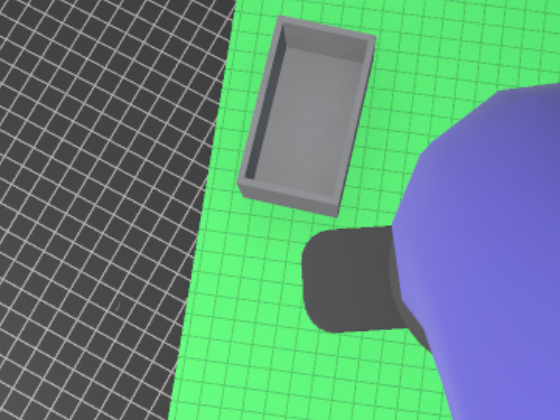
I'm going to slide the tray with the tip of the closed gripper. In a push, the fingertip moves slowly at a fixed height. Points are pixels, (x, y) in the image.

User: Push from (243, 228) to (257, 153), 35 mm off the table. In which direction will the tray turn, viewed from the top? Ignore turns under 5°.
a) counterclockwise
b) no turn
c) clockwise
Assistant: c

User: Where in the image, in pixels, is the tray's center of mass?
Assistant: (308, 120)
